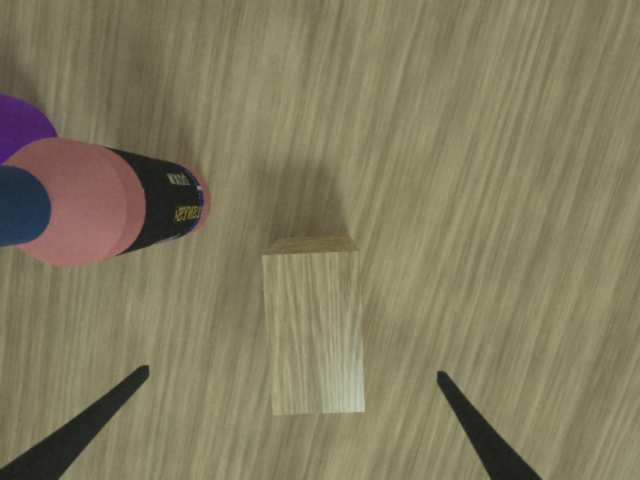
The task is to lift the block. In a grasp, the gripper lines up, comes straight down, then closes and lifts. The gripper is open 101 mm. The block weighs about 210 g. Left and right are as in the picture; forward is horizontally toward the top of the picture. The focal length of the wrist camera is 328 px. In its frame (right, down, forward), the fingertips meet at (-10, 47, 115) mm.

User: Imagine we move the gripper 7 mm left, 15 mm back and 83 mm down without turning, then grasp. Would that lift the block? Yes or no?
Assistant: Yes

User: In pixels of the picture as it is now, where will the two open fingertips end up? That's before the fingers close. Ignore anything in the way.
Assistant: (211, 320) and (377, 323)

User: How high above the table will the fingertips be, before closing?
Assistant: 55 mm
